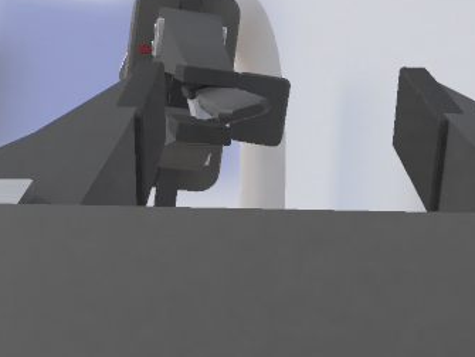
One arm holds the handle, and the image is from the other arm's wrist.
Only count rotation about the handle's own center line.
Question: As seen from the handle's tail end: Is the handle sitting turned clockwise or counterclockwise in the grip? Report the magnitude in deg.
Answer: clockwise, 22.5°
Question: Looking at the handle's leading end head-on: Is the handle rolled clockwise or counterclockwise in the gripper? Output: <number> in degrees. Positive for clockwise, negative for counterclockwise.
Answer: -22.5
